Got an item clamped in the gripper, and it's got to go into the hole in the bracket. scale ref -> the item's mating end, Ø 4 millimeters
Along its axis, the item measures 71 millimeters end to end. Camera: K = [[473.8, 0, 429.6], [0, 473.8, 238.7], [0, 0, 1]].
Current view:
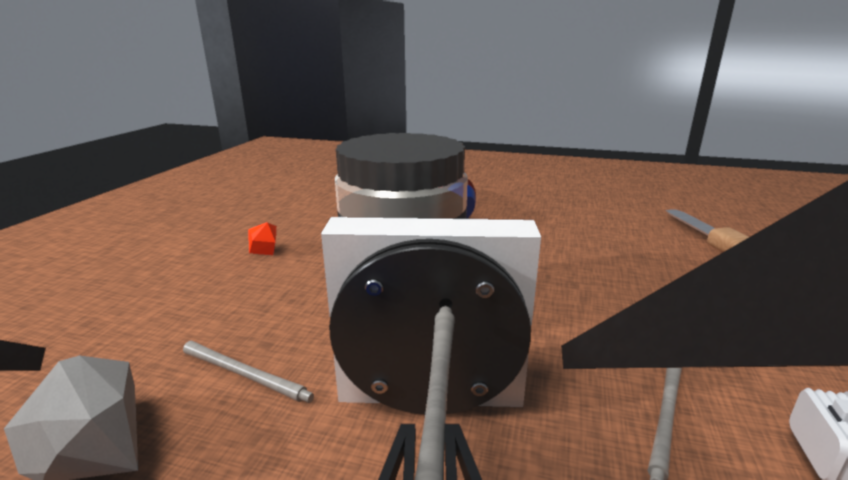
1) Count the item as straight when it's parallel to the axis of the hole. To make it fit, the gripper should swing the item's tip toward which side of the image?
Left
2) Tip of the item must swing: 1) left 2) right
1
